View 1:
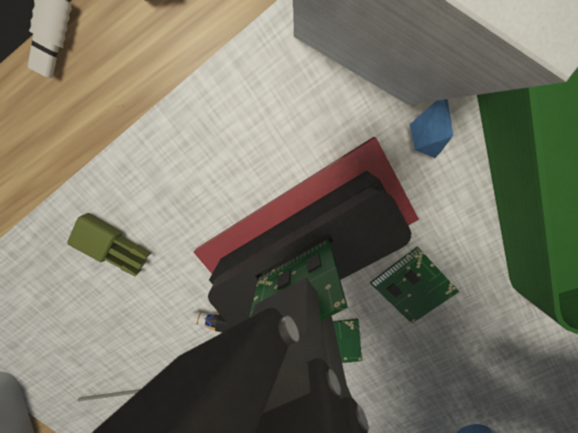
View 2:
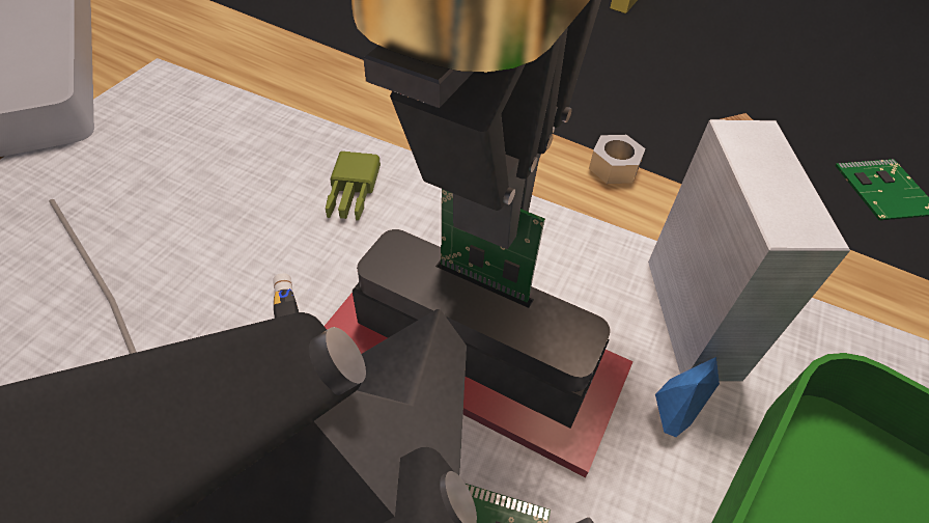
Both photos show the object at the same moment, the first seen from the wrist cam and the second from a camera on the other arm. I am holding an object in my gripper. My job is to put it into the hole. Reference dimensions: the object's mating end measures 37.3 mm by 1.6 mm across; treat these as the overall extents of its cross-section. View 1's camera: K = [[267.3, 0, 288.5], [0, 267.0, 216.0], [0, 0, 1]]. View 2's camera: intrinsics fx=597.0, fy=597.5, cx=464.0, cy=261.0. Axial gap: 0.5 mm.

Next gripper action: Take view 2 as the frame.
It's lined up and straight, so push it straight in.
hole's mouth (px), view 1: [293, 259]
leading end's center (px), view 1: [293, 260]
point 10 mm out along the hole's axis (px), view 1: [292, 271]
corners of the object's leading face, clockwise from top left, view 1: [258, 277], [327, 238], [329, 241], [260, 280]
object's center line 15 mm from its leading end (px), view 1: [292, 278]
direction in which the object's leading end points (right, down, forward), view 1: [0.03, -0.34, 0.94]
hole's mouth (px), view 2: [483, 282]
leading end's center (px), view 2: [483, 281]
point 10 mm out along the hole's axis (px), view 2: [485, 266]
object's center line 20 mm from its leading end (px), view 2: [487, 247]
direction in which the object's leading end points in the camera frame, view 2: [-0.04, 0.64, 0.77]
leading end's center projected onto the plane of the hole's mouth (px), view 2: [483, 282]
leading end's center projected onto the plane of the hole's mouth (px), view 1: [293, 259]
